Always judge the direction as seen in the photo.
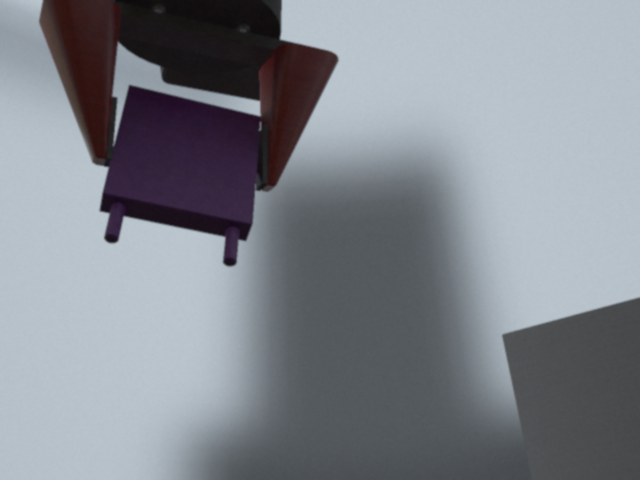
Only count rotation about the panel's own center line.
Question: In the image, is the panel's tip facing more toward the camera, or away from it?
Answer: Toward
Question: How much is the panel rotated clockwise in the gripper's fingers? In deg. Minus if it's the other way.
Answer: -4
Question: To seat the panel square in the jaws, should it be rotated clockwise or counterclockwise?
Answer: Clockwise
